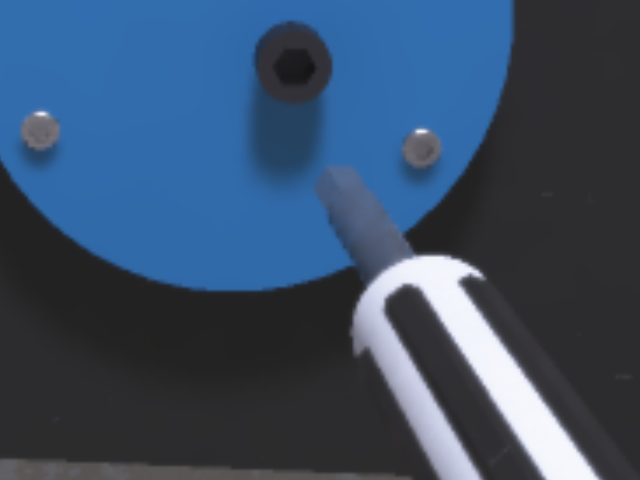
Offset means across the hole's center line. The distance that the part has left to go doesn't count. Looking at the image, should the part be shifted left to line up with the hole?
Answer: No
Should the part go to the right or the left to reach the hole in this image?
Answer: The right
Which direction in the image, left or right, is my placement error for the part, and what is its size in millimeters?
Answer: Left, 1.2 mm
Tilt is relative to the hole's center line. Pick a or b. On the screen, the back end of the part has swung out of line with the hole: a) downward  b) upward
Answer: a
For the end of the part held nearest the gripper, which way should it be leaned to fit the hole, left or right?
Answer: left
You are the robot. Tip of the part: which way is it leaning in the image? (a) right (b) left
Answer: b
